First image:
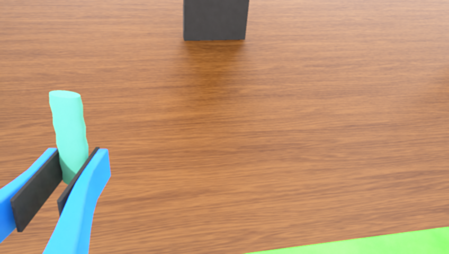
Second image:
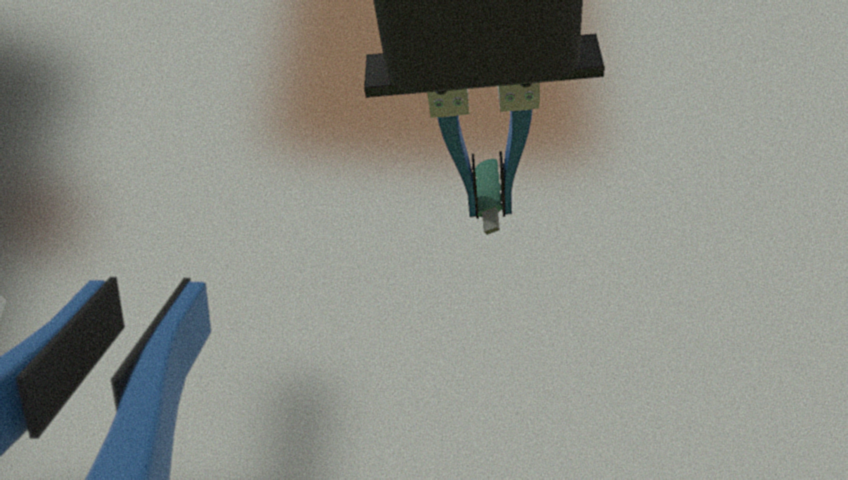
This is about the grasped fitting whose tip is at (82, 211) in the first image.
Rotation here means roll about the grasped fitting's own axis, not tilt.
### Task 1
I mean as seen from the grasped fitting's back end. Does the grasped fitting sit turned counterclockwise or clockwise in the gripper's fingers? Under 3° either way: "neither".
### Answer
Clockwise
